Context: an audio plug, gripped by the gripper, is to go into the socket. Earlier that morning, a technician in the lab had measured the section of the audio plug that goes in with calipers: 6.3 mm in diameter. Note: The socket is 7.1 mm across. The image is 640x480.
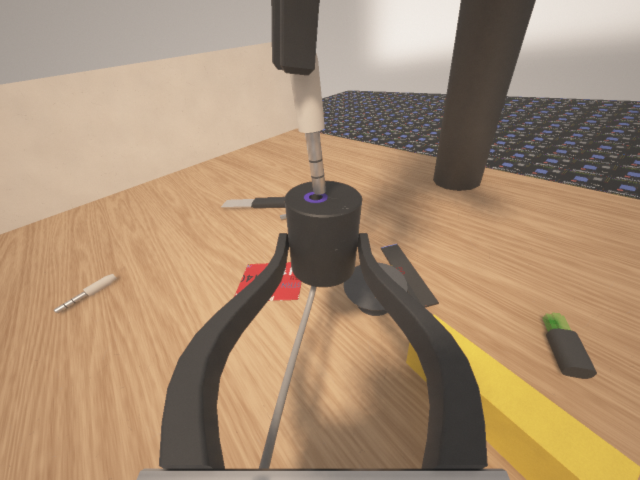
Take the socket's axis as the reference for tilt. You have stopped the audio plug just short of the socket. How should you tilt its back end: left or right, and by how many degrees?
Right, 6°
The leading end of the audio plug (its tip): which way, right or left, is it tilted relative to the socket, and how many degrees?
Right, 6°
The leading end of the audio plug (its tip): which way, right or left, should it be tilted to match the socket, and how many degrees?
Left, 6°
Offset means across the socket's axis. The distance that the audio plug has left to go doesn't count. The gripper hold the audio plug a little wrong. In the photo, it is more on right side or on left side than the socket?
Right side
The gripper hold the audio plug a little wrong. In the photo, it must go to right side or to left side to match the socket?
Left side
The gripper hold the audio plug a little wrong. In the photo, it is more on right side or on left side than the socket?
Right side
